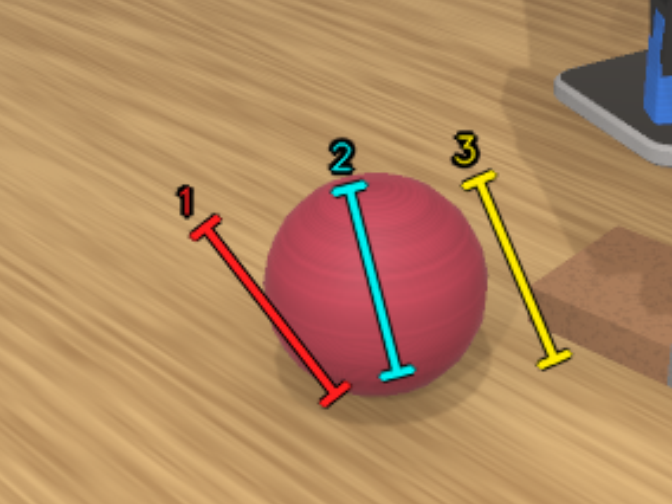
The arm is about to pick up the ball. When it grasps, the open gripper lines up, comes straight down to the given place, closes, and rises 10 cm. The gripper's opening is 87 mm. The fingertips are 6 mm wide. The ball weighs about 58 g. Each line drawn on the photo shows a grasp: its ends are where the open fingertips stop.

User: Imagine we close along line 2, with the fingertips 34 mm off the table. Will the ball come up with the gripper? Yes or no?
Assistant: Yes
